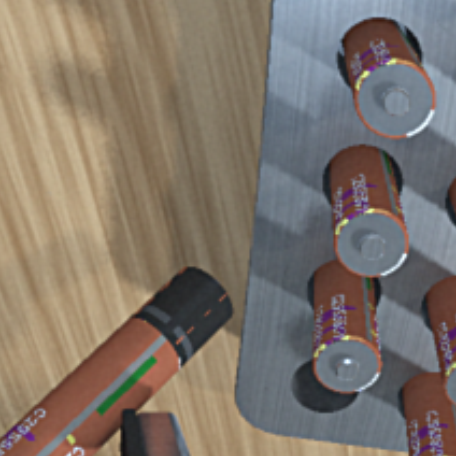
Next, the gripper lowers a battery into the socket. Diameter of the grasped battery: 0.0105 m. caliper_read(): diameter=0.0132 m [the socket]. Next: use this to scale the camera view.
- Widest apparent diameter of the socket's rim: 69 px
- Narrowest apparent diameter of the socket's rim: 56 px
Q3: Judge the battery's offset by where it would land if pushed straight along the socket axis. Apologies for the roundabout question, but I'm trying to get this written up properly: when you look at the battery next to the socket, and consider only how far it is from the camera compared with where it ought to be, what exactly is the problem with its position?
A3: It's too close to the camera
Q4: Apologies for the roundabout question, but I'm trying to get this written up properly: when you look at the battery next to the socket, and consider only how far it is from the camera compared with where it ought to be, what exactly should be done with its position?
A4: Move it farther from the camera
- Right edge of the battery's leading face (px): (233, 308)
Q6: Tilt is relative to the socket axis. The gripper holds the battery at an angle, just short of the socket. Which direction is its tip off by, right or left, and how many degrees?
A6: Right, 32 degrees
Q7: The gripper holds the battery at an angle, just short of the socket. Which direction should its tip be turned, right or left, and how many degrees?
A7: Left, 32 degrees
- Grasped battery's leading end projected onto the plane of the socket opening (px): (219, 241)
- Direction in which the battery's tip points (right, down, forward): [0.69, -0.65, 0.33]
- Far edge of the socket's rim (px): (321, 412)
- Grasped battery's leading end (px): (207, 292)
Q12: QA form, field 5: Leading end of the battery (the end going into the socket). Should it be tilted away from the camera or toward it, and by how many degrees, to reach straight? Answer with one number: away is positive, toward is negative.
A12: 21°
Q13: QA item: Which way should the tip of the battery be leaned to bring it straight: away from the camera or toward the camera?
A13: The tip should be leaned 21° away from the camera.
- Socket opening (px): (325, 385)
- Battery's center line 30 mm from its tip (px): (68, 427)
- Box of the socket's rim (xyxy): [291, 357, 360, 413]
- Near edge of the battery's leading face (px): (201, 268)
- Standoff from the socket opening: 0.017 m
